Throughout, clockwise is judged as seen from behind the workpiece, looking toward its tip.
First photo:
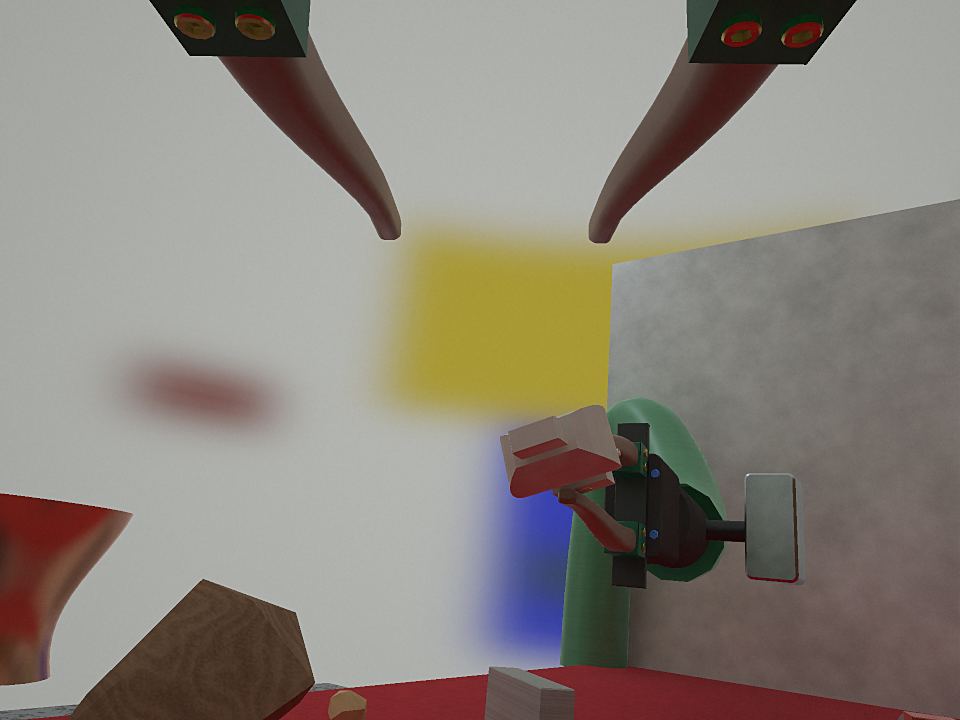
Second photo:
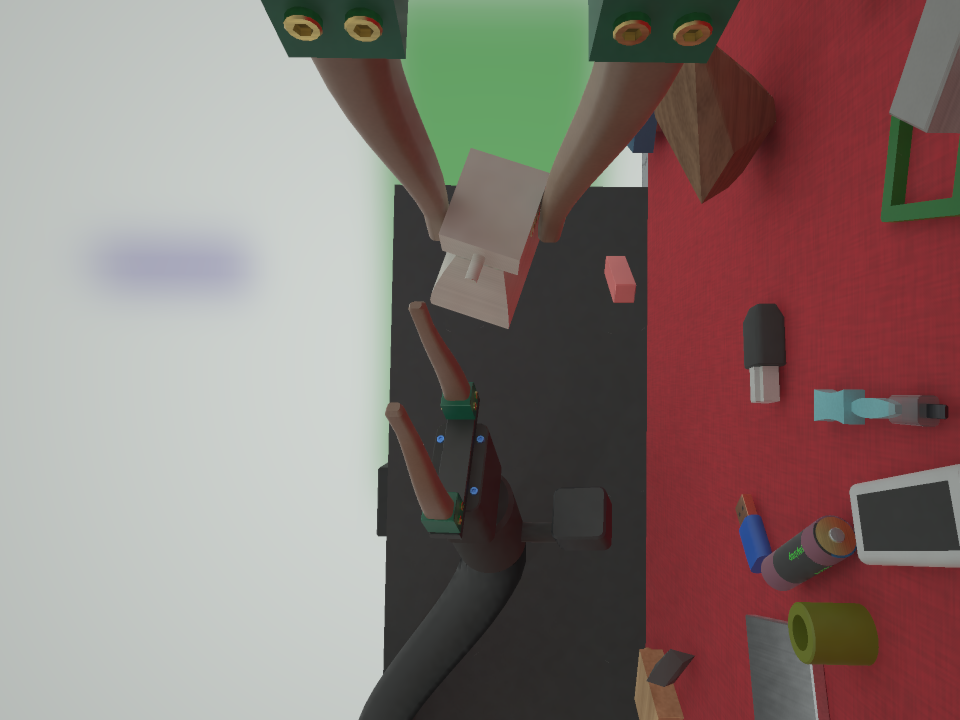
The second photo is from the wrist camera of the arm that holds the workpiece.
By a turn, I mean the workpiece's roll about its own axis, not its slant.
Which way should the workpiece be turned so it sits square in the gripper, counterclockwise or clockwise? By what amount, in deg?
18° counterclockwise
